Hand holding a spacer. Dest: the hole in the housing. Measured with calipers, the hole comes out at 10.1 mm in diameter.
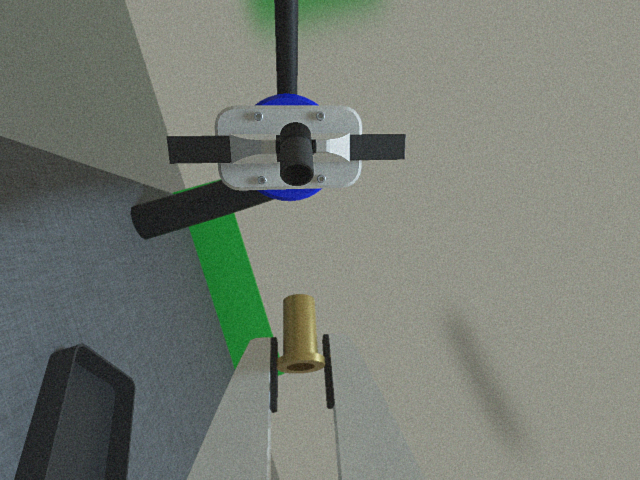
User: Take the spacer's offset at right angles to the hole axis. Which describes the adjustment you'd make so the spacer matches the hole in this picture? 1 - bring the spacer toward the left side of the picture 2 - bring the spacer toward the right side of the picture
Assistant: 2
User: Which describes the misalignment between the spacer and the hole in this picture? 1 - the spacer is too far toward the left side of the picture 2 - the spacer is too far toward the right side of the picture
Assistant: 1
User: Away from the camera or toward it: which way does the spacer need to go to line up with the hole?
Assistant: toward
